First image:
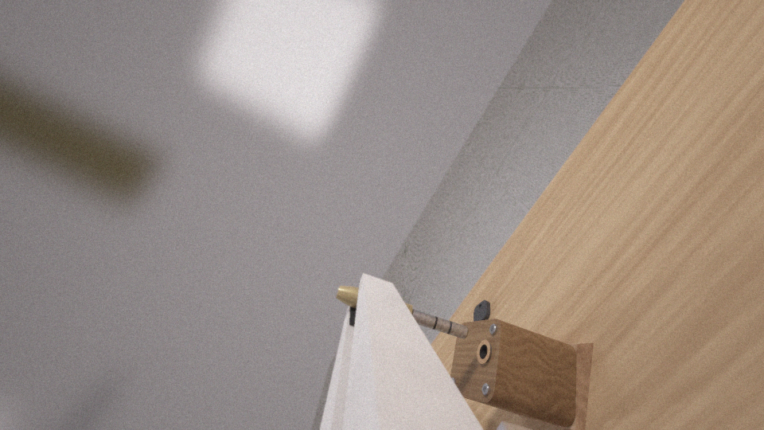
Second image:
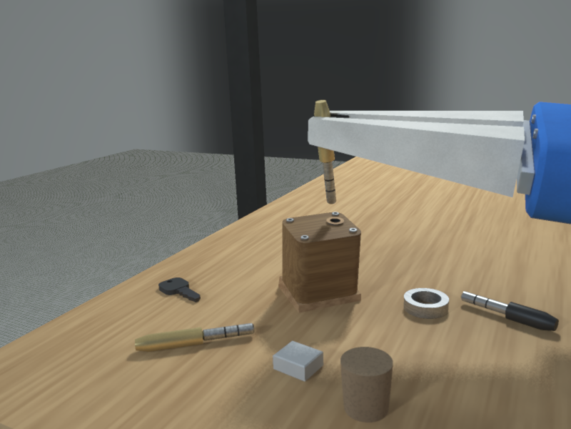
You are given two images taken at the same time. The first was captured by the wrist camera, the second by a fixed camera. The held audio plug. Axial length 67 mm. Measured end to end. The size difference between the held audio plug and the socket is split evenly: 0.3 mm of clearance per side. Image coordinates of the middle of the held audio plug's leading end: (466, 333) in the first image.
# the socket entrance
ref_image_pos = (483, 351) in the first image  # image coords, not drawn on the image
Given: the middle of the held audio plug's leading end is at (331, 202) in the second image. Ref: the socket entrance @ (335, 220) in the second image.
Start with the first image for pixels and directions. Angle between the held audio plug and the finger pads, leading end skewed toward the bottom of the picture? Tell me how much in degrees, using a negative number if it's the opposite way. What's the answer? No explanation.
-4.9
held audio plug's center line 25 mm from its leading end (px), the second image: (327, 167)
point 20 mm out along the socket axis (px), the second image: (336, 191)
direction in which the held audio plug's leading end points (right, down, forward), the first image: [0.95, 0.31, 0.02]
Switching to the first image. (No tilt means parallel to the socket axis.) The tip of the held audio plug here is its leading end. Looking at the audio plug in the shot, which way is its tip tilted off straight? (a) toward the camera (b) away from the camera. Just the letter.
a
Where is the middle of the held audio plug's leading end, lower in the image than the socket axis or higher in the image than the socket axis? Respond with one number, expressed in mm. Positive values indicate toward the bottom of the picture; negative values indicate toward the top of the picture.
-5.8
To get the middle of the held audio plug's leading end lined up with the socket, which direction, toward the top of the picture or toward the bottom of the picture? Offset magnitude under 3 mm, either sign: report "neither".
down
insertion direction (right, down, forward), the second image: [0.00, 0.92, 0.40]
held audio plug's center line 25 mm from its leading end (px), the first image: (419, 317)
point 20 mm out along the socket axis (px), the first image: (447, 339)
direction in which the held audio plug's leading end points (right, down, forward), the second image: [0.14, 0.89, 0.43]
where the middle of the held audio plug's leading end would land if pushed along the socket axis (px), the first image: (484, 339)
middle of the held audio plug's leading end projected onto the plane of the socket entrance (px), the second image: (331, 217)
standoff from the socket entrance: 10.3 mm
